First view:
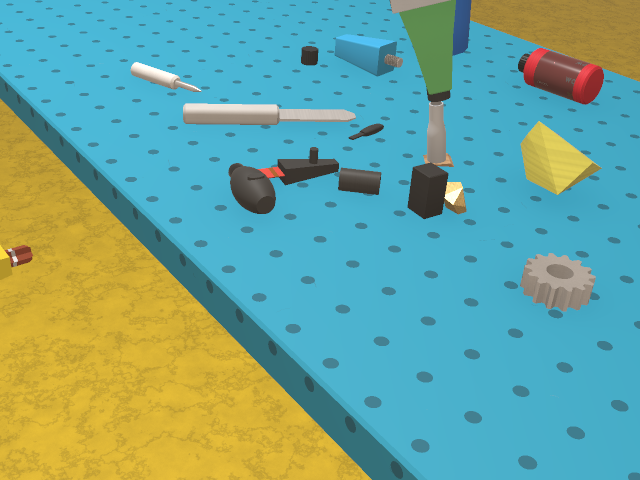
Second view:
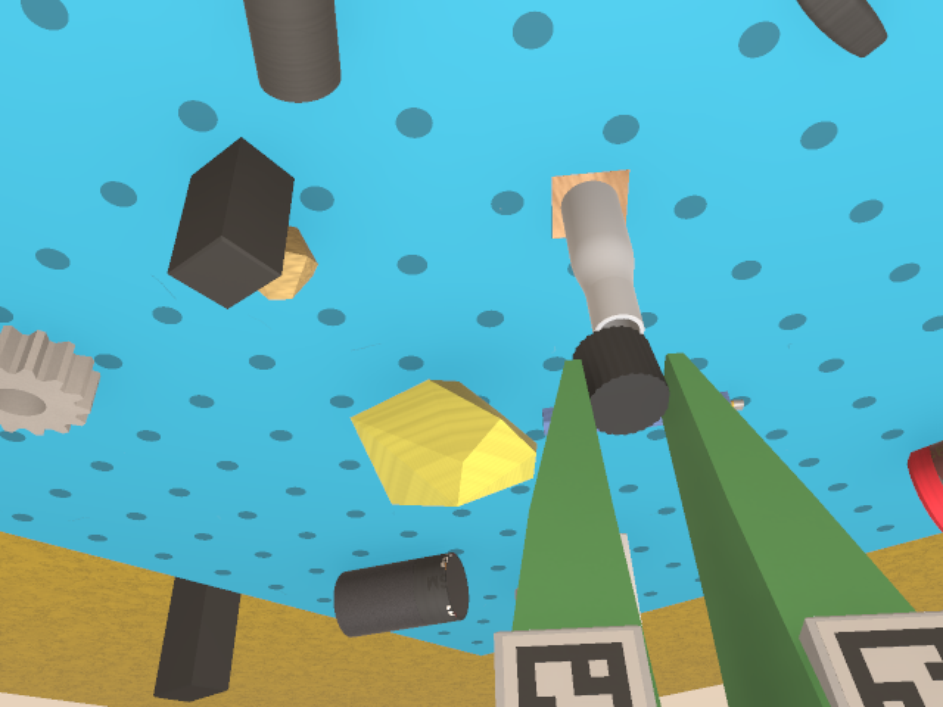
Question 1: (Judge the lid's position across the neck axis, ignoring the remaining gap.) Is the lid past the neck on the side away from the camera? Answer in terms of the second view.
Yes
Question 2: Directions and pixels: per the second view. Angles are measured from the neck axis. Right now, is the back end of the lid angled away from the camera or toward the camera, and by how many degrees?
Toward the camera, 5 degrees
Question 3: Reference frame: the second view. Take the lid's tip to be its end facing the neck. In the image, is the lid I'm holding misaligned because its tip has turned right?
No
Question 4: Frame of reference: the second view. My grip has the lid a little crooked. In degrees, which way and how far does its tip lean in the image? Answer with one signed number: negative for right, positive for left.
6°
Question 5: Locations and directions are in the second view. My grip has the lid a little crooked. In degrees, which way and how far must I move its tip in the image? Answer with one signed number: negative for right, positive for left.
-6°
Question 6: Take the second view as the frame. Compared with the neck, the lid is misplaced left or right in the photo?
Left
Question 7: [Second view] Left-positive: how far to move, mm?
-2.8 mm
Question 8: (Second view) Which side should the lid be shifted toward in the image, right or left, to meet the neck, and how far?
Right, 2.8 mm
